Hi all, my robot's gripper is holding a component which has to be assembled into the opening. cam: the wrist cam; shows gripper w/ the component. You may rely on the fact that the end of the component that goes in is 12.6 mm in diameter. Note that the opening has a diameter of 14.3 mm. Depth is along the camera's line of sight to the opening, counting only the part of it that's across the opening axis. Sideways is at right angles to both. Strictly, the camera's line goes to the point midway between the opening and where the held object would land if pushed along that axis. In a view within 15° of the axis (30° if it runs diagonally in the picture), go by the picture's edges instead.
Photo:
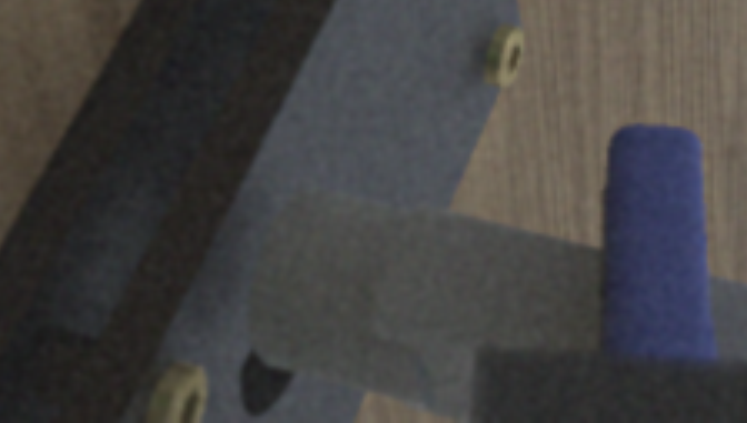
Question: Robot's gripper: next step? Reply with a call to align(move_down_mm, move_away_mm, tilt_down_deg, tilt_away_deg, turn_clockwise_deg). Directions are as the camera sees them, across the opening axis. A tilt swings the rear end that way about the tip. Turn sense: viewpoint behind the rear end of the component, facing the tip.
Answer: align(3.2, 10.8, 2, 3, 0)
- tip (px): (287, 273)
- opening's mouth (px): (284, 321)
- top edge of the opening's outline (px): (315, 227)
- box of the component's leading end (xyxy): [248, 190, 325, 358]
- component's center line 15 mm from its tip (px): (482, 324)
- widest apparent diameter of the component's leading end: 174 px
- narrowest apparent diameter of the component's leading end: 63 px
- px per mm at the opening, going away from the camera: 4.4
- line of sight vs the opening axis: 71 degrees
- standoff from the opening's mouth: 3 mm
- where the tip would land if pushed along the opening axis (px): (251, 262)
